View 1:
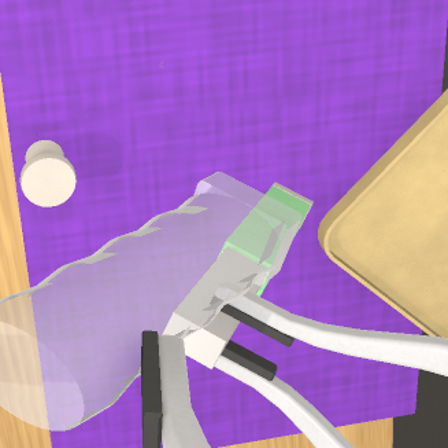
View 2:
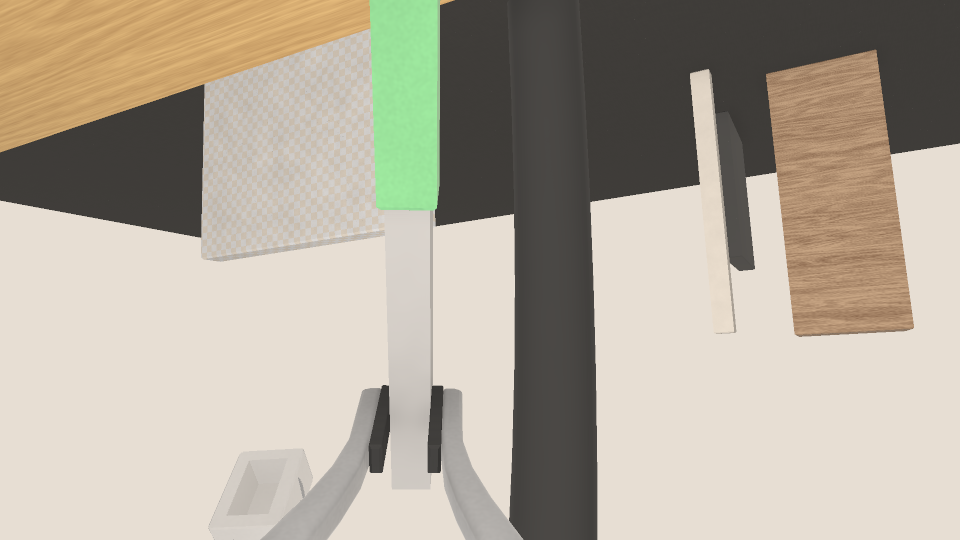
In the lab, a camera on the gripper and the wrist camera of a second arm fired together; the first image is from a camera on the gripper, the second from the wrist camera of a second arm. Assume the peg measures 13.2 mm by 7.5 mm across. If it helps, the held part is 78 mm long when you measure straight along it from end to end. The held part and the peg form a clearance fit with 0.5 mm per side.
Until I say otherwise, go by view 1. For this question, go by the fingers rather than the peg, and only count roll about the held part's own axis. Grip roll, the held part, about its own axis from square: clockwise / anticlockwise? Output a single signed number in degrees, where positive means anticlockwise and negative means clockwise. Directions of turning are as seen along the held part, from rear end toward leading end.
-17

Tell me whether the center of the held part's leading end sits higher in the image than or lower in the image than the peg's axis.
Higher

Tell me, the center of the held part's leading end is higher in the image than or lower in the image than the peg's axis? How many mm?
Higher, 29.1 mm

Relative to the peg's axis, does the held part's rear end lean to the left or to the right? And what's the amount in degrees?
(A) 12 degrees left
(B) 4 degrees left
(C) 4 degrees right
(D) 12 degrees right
A

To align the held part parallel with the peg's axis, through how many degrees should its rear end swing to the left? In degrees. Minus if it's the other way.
-12

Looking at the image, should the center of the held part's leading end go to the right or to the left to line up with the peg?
Left

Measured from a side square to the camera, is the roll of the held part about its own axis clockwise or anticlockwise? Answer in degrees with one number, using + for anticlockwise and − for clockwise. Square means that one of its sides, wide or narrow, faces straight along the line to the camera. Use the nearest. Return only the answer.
31

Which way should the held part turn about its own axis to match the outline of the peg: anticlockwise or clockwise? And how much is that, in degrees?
Clockwise, 3 degrees

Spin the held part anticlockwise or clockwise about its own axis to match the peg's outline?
Clockwise

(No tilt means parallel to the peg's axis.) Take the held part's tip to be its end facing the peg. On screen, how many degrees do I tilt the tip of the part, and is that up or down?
3°, down

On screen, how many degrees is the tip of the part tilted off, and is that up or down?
3°, up
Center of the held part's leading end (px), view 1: [248, 221]
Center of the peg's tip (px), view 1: [192, 340]
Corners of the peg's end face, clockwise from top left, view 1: [173, 312], [226, 341], [211, 369], [159, 340]
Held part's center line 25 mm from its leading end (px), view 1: [194, 257]
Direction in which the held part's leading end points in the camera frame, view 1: [0.48, -0.20, 0.86]
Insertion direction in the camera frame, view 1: [0.28, -0.17, 0.94]
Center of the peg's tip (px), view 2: [413, 467]
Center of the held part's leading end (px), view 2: [258, 485]
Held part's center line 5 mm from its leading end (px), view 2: [264, 502]
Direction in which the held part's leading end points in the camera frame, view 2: [-0.10, -0.85, -0.52]
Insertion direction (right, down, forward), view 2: [0.03, -0.93, -0.37]
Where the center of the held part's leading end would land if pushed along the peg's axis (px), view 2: [256, 465]
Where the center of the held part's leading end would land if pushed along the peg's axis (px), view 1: [252, 216]
